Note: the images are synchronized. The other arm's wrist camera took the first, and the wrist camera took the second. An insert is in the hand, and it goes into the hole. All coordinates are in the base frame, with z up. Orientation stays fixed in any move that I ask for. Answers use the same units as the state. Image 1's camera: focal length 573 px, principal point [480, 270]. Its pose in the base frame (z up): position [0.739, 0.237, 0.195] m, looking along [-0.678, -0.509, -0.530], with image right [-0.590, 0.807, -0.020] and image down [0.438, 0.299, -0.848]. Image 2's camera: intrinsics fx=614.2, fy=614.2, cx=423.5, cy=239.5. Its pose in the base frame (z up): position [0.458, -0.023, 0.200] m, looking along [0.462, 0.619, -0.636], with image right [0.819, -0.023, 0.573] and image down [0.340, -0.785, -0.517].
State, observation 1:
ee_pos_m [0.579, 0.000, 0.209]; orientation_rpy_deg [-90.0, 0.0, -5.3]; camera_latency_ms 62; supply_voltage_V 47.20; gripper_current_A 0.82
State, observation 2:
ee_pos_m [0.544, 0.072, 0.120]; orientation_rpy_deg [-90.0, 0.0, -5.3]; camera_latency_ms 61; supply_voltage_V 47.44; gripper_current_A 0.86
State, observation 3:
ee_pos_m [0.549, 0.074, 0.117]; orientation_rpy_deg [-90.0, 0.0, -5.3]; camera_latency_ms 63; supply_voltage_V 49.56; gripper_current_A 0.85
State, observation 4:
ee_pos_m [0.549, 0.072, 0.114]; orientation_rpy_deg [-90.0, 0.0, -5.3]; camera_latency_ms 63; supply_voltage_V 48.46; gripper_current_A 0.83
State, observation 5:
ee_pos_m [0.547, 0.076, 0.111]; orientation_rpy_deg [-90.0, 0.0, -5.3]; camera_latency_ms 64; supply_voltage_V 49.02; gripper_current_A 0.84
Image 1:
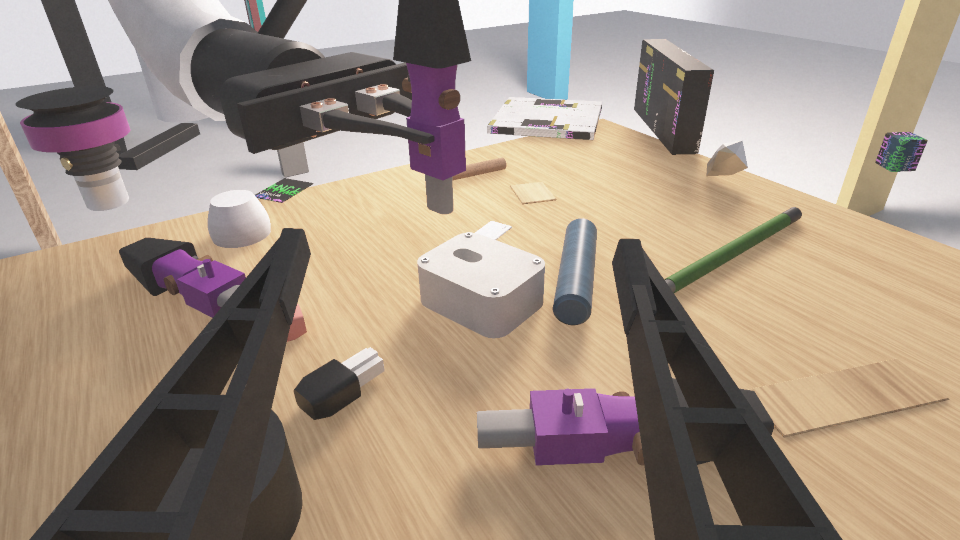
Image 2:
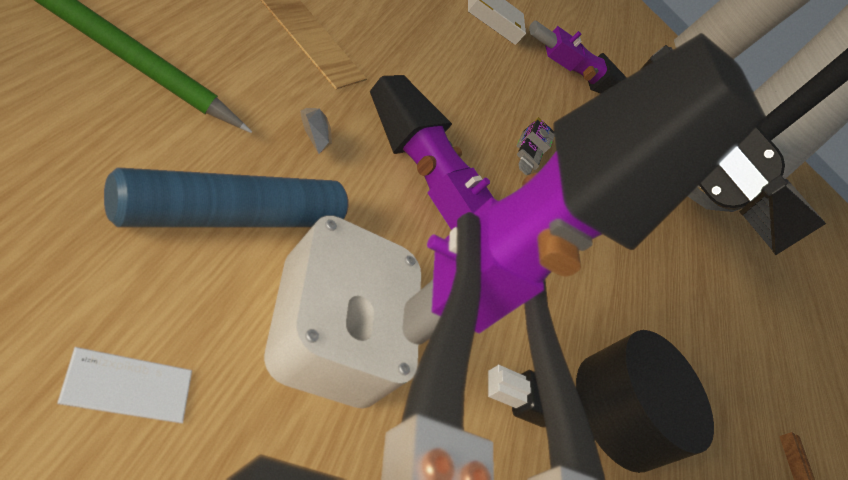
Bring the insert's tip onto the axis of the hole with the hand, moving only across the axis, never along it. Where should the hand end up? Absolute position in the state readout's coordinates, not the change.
[0.542, 0.088, 0.111]
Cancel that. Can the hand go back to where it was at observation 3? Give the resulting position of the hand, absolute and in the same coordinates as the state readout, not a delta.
[0.549, 0.074, 0.117]
